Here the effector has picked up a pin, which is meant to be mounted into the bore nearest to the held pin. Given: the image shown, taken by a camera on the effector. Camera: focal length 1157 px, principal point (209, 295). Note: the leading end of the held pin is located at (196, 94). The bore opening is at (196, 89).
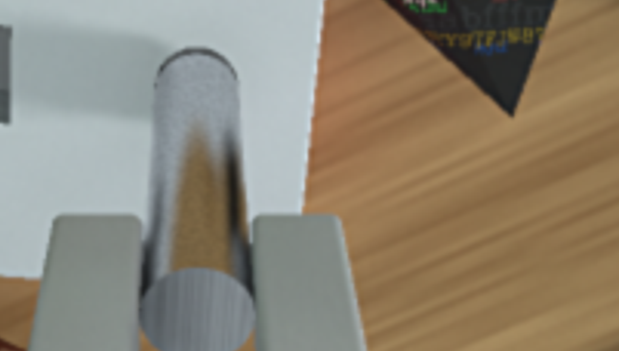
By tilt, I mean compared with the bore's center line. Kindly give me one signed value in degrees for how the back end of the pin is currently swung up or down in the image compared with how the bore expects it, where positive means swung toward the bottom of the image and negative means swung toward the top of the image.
+14°
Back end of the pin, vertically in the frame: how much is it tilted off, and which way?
14°, down
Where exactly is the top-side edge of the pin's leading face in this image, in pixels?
(196, 54)
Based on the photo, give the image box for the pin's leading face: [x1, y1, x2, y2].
[154, 54, 238, 132]
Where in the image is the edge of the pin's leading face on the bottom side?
(196, 132)
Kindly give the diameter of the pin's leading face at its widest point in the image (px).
85 px
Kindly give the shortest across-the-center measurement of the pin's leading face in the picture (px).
77 px
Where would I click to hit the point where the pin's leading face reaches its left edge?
(154, 94)
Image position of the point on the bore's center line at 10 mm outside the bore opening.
(194, 102)
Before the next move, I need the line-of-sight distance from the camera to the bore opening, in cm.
18.1 cm
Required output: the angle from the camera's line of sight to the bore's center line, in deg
11°
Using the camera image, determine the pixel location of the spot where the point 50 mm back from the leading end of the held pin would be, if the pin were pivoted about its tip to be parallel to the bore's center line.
(183, 178)
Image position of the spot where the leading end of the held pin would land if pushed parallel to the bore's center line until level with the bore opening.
(197, 89)
